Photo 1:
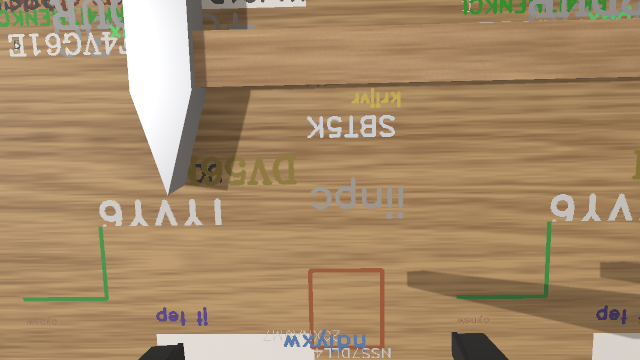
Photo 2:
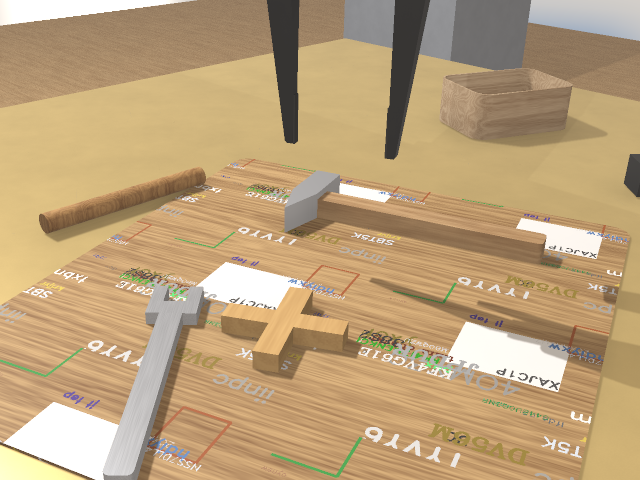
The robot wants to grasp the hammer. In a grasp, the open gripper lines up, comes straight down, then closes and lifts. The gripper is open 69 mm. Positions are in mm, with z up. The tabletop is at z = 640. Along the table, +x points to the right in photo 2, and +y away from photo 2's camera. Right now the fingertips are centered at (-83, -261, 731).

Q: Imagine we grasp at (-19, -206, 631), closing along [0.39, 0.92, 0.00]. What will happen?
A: A finger hits the table on the way in.
